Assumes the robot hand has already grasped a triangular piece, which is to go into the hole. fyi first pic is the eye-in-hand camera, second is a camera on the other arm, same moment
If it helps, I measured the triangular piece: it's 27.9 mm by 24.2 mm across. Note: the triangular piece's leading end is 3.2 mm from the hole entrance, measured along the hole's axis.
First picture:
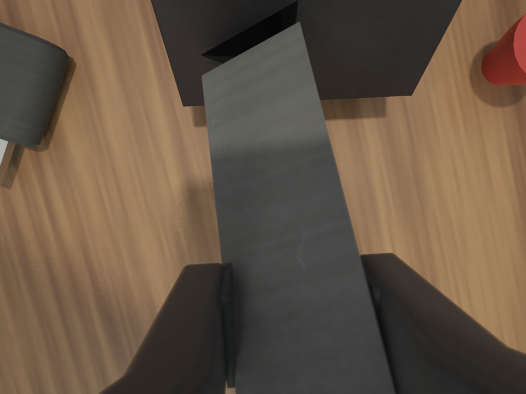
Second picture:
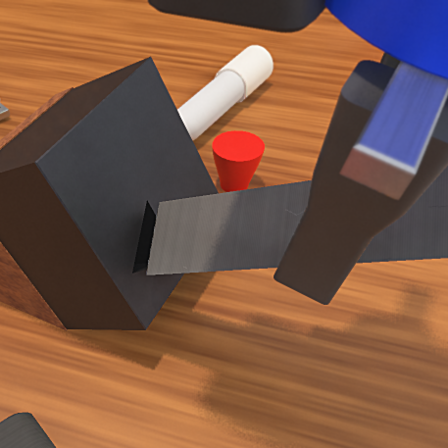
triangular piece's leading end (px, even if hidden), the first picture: [262, 65]
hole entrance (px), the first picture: [262, 52]
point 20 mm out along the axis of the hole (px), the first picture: [267, 111]
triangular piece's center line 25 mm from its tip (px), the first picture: [278, 147]
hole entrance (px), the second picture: [154, 244]
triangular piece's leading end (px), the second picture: [162, 247]
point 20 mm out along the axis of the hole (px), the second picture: [198, 239]
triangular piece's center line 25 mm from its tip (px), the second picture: [224, 241]
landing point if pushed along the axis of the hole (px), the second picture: [155, 247]
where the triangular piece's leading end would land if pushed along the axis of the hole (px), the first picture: [261, 56]

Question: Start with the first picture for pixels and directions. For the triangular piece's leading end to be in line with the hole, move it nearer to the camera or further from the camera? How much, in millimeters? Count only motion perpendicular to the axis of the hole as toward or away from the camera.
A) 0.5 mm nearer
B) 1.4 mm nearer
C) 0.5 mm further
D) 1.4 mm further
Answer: B

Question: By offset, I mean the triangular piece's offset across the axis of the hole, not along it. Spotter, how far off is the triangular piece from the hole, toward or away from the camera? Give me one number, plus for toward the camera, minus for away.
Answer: -1.4 mm

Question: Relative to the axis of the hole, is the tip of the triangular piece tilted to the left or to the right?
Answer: left

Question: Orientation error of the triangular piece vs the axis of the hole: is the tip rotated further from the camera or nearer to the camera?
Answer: nearer

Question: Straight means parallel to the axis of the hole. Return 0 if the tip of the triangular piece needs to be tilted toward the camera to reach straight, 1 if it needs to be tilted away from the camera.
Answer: 1

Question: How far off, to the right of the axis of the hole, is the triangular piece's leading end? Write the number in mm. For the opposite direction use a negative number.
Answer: -0.3
